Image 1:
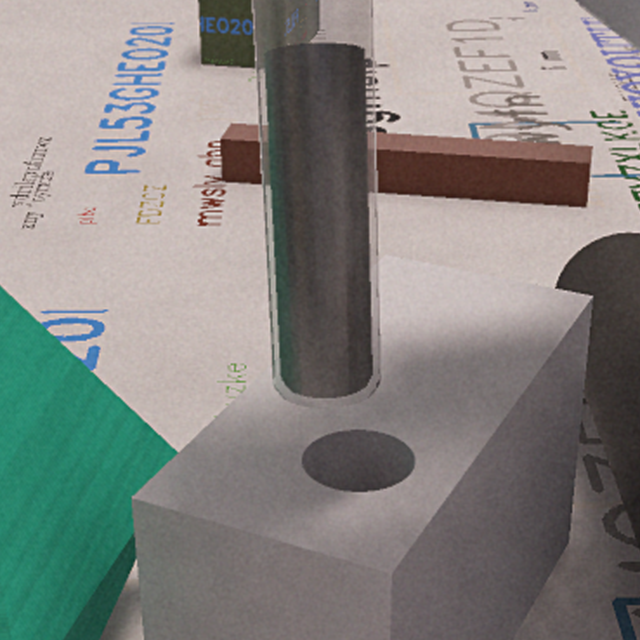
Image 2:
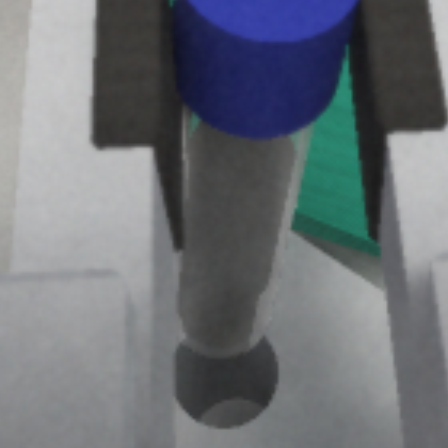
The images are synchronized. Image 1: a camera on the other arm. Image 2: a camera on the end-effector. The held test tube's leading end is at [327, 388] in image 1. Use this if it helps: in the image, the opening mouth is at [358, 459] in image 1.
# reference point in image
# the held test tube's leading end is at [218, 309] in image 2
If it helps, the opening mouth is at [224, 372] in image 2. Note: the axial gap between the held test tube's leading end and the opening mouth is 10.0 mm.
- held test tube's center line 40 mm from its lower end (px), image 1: [313, 21]
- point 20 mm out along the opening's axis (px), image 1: [359, 304]
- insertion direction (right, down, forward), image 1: [0.01, 0.86, 0.51]
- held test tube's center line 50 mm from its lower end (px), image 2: [252, 80]
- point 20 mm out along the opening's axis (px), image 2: [213, 306]
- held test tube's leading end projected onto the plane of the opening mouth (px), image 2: [223, 341]
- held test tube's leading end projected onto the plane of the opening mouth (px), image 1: [327, 463]

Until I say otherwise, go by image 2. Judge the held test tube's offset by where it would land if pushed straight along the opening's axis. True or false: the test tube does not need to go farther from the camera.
True

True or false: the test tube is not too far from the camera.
False

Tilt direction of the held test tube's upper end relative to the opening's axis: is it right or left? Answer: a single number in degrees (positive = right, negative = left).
7

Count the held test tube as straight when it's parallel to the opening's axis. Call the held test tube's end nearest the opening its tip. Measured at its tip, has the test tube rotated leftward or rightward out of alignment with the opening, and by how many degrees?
Leftward, 7°

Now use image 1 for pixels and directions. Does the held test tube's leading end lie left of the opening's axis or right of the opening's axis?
left

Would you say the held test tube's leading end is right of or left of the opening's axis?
left
